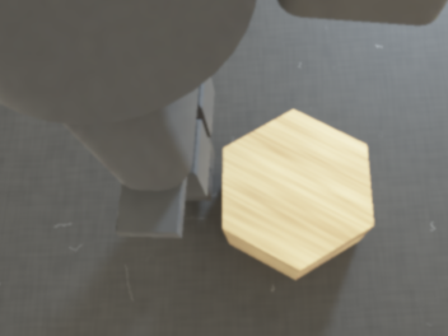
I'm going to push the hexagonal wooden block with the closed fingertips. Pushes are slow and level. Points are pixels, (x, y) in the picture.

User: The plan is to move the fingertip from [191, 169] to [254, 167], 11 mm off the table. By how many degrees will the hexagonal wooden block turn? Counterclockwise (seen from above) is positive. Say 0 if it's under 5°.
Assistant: -6
